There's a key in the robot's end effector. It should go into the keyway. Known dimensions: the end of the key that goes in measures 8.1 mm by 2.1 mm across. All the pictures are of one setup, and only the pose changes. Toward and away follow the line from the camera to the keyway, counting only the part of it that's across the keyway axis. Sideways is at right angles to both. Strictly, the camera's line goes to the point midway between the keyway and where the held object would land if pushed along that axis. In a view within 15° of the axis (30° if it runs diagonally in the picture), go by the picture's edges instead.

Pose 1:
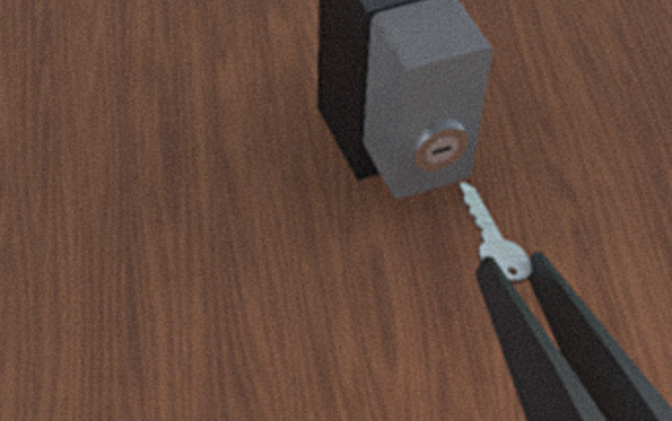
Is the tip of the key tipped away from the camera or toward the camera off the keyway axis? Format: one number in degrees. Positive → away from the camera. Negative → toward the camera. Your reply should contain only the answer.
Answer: 1

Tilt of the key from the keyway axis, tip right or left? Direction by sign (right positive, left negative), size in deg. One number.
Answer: 2

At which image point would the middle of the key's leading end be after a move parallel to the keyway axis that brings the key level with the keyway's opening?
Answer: x=437, y=145

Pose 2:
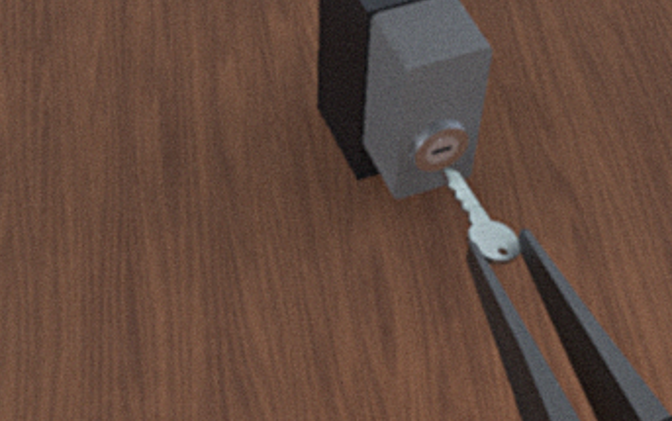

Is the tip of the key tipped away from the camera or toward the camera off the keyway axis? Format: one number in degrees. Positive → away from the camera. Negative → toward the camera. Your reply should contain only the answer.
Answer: -1

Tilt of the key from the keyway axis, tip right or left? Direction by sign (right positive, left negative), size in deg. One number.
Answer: -2

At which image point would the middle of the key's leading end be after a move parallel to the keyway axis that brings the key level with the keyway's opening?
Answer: x=433, y=151
